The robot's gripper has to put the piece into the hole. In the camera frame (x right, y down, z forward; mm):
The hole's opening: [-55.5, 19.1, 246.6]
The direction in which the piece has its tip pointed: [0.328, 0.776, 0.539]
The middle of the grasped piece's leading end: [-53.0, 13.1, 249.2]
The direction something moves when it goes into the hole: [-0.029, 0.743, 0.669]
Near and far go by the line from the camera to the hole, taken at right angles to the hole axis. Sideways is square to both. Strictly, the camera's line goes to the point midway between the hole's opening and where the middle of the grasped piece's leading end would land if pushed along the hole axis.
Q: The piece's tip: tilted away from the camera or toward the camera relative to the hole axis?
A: toward

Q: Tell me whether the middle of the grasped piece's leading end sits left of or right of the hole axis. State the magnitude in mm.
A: right, 4.0 mm

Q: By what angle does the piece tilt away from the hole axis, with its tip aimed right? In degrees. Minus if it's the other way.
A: 18

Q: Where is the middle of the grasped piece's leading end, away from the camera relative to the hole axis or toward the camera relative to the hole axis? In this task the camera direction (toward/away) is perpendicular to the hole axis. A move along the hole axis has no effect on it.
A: away
